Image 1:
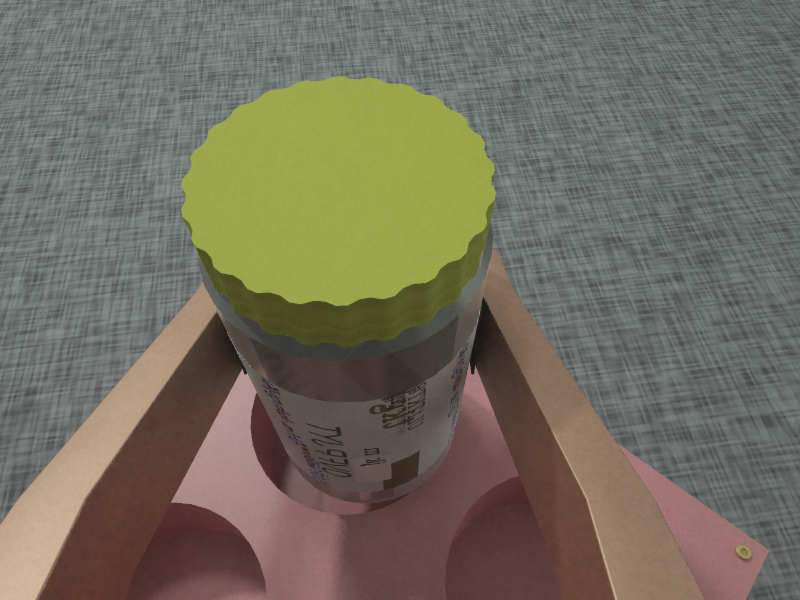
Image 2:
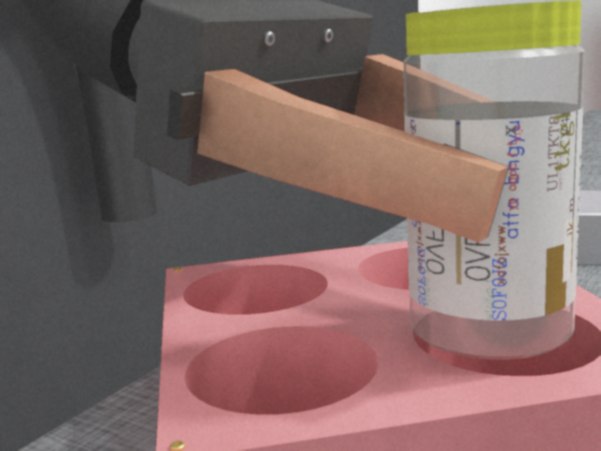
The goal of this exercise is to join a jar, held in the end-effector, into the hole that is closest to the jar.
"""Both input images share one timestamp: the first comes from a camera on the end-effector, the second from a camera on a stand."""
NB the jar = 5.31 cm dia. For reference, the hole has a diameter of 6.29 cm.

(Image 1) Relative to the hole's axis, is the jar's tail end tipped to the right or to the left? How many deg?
0°

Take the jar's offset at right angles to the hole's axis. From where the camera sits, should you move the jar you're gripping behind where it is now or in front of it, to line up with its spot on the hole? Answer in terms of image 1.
Behind

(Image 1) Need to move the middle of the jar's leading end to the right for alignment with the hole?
No

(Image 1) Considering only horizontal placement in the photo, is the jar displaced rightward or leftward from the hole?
It's displaced rightward.
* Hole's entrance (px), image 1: (350, 412)
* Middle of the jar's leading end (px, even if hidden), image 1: (368, 416)
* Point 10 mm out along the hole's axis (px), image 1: (348, 399)
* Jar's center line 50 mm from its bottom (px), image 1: (359, 336)
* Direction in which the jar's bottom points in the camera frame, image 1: [0.00, 0.55, 0.84]
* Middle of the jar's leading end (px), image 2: (489, 327)
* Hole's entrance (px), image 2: (505, 333)
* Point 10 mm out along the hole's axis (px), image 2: (506, 306)
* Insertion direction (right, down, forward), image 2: [0.07, 0.97, 0.25]
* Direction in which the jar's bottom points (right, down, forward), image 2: [0.06, 0.97, 0.25]
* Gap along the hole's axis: 4 mm
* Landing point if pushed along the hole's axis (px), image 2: (489, 337)
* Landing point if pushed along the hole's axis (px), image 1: (369, 421)

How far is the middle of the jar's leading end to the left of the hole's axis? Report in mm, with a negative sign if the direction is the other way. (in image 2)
+5

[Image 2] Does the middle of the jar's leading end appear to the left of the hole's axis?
Yes
